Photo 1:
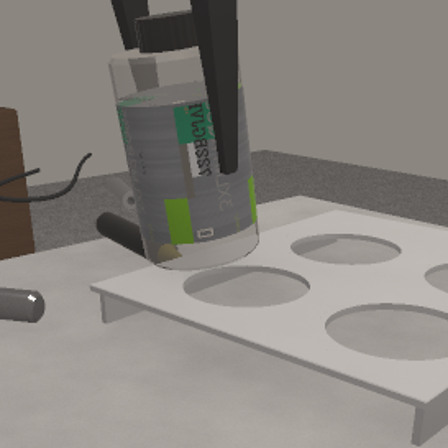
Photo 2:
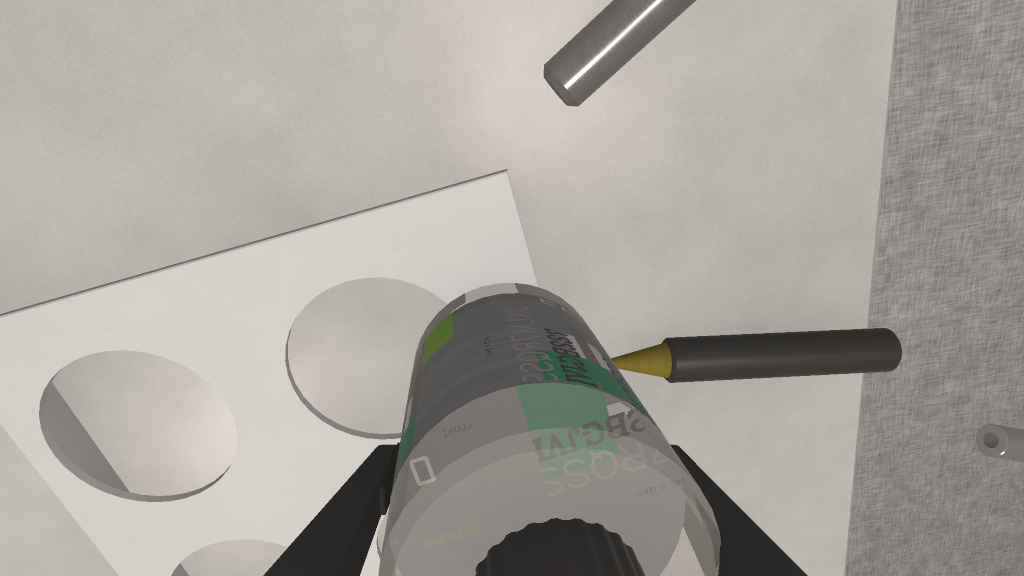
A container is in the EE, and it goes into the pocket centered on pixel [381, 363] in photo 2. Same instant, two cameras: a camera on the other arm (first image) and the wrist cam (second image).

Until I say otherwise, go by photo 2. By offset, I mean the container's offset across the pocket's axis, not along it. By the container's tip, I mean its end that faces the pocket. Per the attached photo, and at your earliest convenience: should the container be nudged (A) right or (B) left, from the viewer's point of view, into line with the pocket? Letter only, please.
B
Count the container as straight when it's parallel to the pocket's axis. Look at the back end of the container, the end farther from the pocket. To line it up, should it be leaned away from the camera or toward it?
Away
